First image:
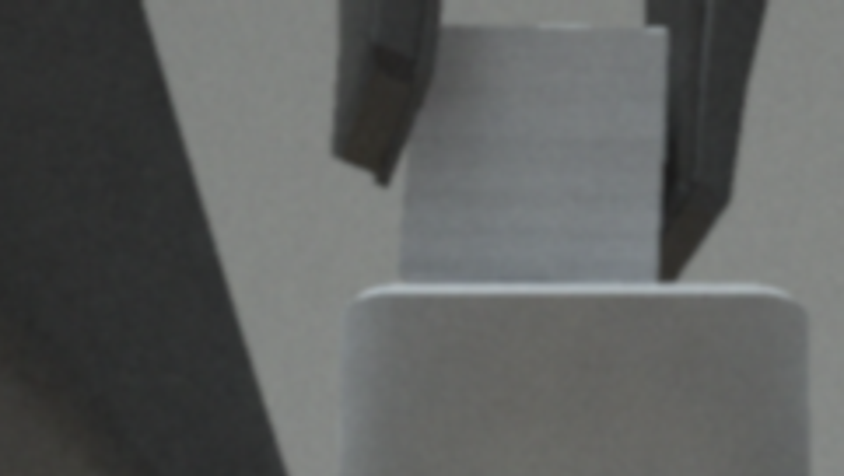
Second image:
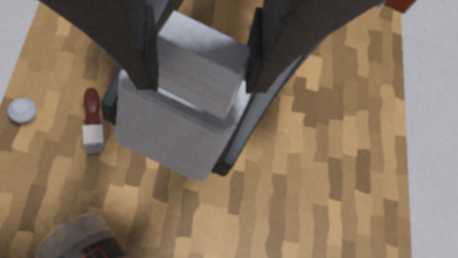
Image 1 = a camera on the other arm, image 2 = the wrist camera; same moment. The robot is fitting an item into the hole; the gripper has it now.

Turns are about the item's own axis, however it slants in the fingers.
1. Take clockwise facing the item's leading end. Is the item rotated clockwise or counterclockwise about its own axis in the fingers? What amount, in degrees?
25 degrees counterclockwise

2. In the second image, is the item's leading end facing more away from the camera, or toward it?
Away
